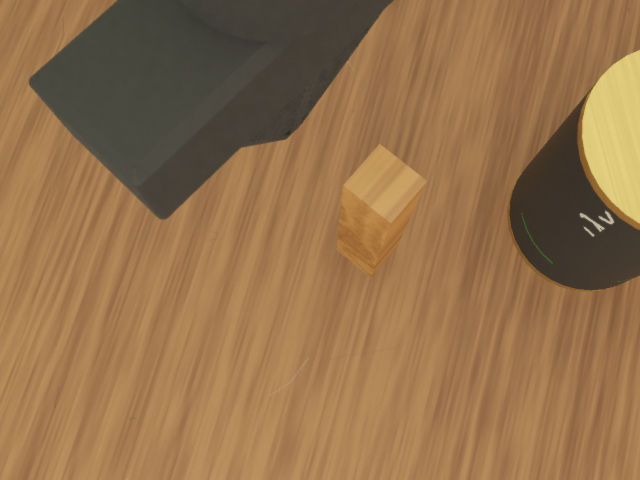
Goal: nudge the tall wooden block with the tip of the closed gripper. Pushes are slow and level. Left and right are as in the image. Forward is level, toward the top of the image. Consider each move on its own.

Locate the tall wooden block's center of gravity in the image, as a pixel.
[374, 220]

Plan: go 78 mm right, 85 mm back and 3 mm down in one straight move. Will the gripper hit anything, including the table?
Yes.

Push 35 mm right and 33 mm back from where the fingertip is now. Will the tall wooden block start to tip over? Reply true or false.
true
